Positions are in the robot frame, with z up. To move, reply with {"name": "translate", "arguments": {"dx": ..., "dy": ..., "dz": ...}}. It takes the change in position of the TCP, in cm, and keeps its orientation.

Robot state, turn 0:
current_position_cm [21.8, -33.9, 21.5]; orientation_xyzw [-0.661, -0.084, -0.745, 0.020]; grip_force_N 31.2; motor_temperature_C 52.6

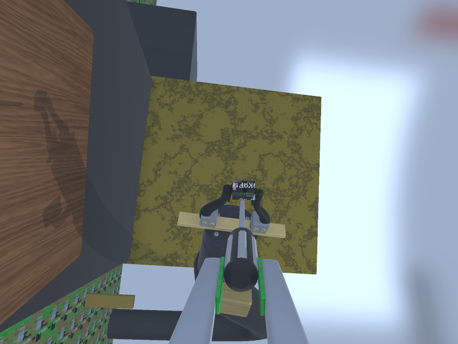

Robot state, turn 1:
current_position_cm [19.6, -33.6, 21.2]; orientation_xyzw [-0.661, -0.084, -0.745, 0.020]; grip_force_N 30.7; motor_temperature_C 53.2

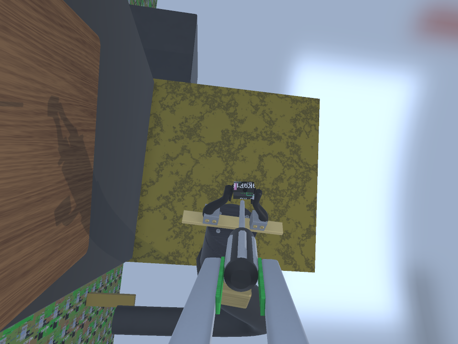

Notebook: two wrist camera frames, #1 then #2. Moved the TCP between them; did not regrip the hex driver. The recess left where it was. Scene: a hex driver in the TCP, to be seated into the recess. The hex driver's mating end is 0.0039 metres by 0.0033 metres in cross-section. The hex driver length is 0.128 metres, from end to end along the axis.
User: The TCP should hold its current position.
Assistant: {"name": "translate", "arguments": {"dx": 0.0, "dy": 0.0, "dz": 0.0}}
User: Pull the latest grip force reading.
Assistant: 30.7 N
